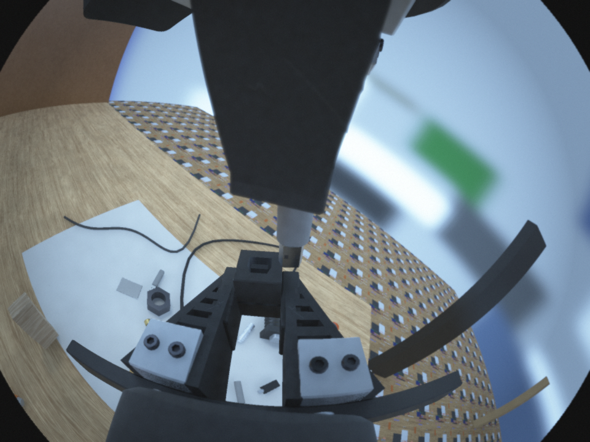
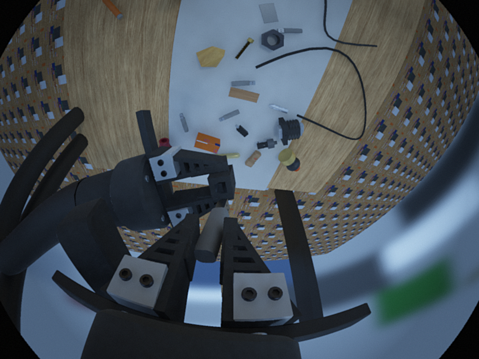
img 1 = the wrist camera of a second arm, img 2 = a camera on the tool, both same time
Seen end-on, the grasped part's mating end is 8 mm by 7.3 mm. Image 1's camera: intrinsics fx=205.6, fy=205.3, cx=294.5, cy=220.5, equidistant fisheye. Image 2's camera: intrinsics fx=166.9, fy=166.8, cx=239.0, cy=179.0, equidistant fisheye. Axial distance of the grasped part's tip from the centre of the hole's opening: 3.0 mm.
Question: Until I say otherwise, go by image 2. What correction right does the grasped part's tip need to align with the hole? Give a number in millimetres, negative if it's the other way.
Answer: -4.8

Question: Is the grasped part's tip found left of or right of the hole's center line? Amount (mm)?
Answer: right, 4.8 mm

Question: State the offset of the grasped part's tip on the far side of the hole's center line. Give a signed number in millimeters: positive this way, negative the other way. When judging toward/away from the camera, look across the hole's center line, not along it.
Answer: 9.8

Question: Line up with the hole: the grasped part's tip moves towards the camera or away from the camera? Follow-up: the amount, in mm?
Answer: towards, 9.8 mm

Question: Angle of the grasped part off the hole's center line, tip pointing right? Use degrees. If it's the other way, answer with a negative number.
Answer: 4

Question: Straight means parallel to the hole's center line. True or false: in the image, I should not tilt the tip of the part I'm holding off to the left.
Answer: False

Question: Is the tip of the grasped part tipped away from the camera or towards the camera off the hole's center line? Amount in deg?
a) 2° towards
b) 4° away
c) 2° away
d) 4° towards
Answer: a

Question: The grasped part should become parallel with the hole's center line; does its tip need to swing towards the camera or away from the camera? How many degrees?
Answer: away, 2°
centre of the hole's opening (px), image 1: (259,265)
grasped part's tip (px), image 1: (290,260)
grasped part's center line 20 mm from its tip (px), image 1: (294,214)
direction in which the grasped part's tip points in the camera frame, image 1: [-0.08, 0.78, 0.62]
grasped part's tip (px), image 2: (223,203)
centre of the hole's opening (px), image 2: (220,188)
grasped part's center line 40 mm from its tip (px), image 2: (208,244)
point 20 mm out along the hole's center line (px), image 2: (216,203)
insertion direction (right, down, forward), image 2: [0.03, -0.40, 0.92]
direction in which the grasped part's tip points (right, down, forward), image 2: [0.12, -0.40, 0.91]
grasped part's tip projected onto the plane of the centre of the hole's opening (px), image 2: (224,201)
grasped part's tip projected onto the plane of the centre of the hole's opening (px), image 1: (289,265)
